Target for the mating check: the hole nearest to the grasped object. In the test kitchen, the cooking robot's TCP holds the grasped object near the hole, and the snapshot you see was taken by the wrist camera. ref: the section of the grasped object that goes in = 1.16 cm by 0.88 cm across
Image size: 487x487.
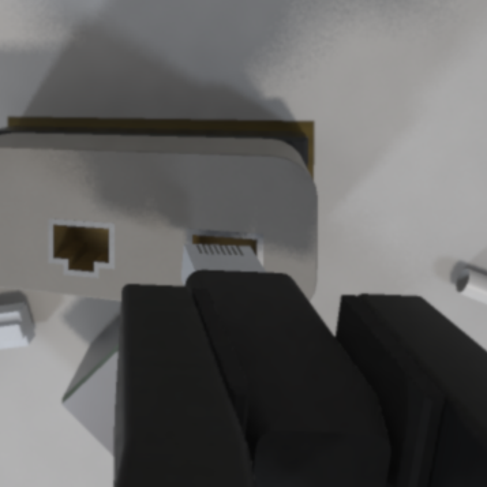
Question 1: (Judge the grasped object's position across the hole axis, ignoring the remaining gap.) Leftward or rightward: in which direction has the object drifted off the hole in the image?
Leftward
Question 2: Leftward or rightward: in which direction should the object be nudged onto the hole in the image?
Rightward
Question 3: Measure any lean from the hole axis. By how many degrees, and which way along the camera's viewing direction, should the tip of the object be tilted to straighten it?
6.5° away from the camera
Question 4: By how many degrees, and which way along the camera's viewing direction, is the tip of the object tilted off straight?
6.5° toward the camera
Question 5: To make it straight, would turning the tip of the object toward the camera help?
No
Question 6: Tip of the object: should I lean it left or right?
Right.
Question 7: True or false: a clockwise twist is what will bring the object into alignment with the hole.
False
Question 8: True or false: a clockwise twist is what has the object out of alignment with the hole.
True
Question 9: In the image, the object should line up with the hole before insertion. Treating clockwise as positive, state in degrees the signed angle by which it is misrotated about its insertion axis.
+3.8°
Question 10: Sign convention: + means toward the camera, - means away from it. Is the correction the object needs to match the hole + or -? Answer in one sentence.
The correction is -.
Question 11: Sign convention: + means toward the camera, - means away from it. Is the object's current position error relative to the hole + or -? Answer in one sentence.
The error is +.
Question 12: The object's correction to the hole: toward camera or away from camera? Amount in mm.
Away from camera, 2 mm.
